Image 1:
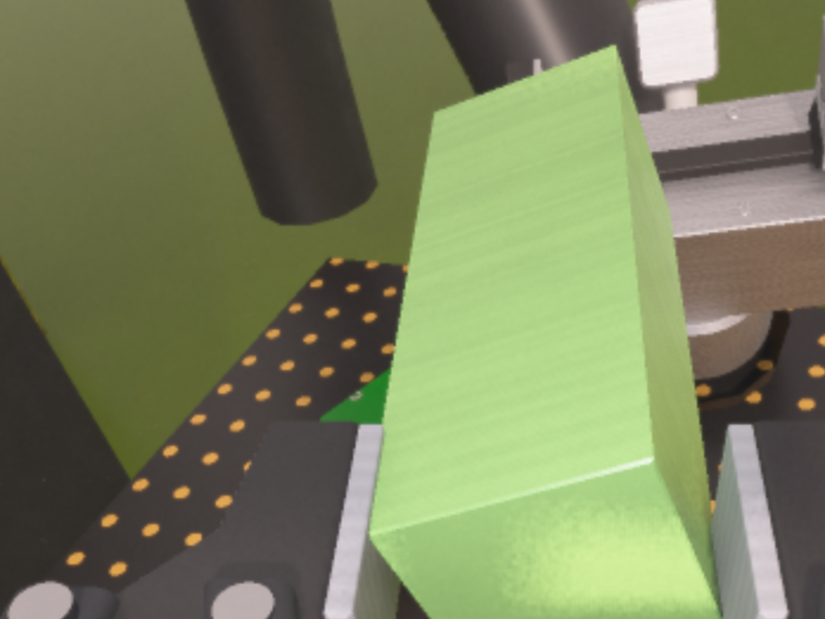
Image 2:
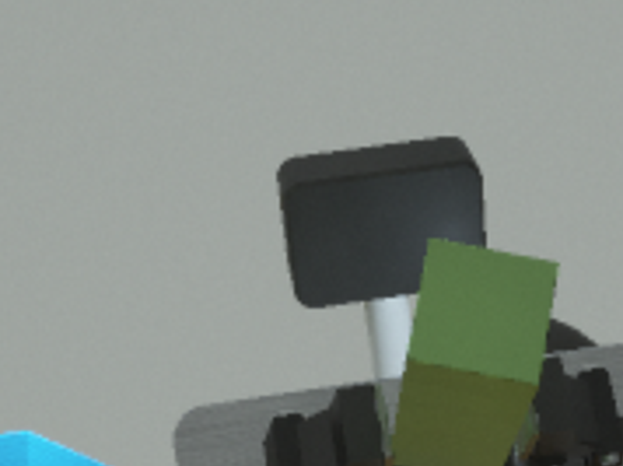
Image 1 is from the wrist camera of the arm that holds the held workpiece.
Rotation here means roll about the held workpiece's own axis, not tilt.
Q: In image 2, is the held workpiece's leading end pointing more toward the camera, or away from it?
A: toward

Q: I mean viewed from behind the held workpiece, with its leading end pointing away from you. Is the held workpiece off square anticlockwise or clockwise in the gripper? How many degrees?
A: anticlockwise, 21°

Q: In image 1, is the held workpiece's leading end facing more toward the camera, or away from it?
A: away

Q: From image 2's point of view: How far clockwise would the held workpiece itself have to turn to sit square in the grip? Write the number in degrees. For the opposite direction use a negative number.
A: -21

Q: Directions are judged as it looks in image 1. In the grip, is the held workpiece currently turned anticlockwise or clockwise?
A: anticlockwise
